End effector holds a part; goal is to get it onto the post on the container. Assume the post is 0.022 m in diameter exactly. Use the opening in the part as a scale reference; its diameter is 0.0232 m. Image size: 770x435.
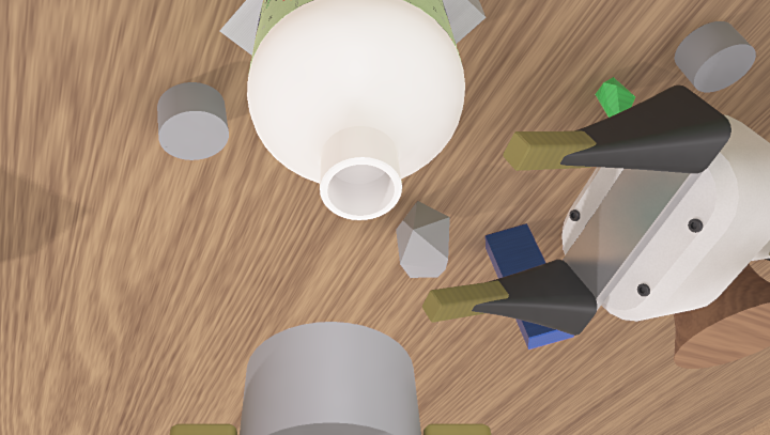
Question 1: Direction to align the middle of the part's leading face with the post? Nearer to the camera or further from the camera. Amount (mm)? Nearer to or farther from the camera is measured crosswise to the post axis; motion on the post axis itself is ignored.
20 mm further

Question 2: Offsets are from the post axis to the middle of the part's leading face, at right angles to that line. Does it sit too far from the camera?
No.
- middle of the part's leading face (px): (330, 374)
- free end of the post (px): (360, 190)
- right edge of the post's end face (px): (400, 189)
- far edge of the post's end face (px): (361, 219)
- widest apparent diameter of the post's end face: 79 px
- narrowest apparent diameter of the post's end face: 60 px
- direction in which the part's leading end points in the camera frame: [0.00, -0.62, 0.78]

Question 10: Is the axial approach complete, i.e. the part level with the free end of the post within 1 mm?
no
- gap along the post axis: 71 mm
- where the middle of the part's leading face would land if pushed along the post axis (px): (330, 132)
